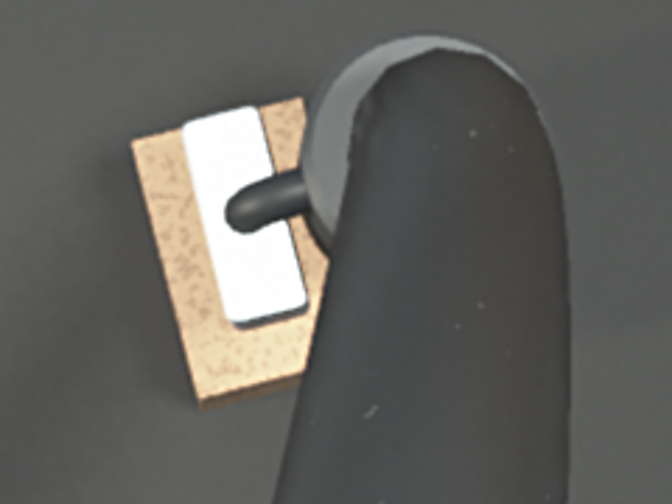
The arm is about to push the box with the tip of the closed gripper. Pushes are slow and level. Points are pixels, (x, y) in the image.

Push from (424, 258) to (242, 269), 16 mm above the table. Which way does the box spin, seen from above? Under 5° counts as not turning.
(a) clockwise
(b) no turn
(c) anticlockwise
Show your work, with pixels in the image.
In the image, it goes mostly left.
The center of mass is at (249, 262). Projected to the push's height, it's at (248, 271).
The push's line passes through the center of mass.
Pushing left, through the center of mass, slides it with almost no turn.
Answer: b
